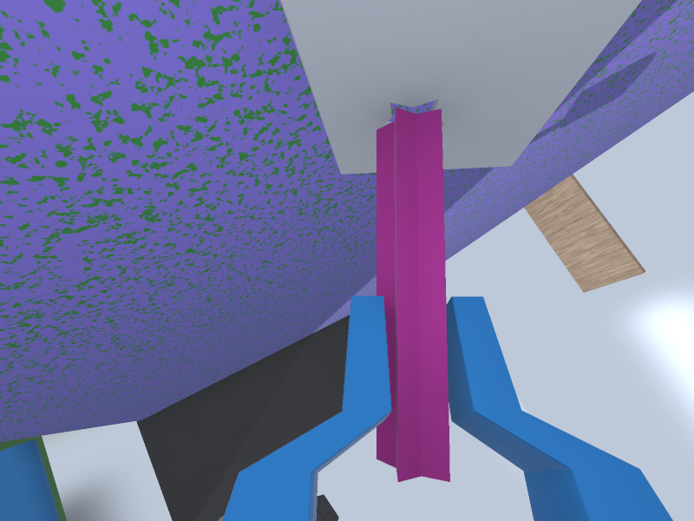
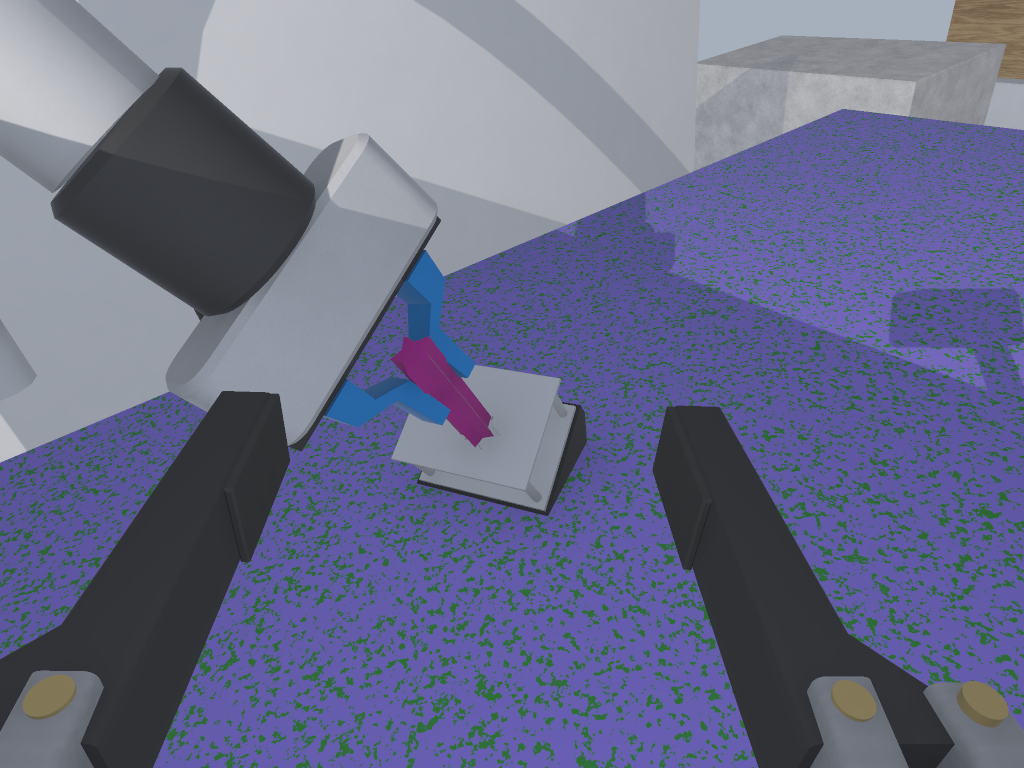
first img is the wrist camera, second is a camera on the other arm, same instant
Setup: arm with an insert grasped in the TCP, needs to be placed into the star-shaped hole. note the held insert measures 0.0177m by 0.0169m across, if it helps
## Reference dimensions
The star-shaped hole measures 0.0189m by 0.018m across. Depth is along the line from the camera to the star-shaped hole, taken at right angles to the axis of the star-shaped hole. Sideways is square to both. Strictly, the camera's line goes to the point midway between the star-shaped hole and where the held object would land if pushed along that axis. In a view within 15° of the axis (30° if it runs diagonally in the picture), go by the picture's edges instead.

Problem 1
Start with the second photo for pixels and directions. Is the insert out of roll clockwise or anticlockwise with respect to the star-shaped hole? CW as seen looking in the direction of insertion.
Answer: clockwise
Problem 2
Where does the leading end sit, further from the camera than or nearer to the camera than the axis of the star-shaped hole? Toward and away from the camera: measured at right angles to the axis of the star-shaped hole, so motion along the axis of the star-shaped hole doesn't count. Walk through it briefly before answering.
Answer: The second photo: leading end at (478, 429), star-shaped hole at (482, 431)
The first photo: leading end at (411, 125), star-shaped hole at (411, 120)
Let g be the gap along the axis, d the offset away from the second photo's camera, and s the offset to the right in the second photo
s ≈ -0.8 mm
In the second photo it looks 1.9 mm out along the axis: 0.51 g + 0.86 d = 1.9
In the first photo it looks 1.1 mm out along the axis: 0.85 g - 0.43 d + 0.32 s = 1.1
Solving: g = 2.1 mm, d = 1.0 mm
Final answer: further
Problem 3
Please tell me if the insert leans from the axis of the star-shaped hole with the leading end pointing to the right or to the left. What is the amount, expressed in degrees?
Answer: left, 1°
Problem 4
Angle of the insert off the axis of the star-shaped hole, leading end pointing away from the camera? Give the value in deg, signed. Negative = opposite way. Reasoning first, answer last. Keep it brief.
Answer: If it were straight, the insert would be seen about 31° from end-on
It's seen about 28° from end-on
Its rear end leans 31 - 28 = 3° nearer to the camera, so its leading end points further from the camera
Final answer: 3
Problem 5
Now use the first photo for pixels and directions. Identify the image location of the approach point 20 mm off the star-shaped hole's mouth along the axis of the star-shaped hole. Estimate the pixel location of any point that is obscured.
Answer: (413, 192)
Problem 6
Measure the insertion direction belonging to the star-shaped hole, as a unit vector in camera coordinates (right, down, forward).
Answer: [0.01, -0.99, 0.16]
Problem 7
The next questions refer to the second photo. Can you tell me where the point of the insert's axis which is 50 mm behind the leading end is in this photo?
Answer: (442, 388)
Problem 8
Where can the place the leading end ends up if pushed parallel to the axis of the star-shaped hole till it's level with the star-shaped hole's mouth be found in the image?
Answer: (479, 431)
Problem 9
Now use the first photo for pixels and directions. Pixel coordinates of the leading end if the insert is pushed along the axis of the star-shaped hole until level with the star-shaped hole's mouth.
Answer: (411, 117)
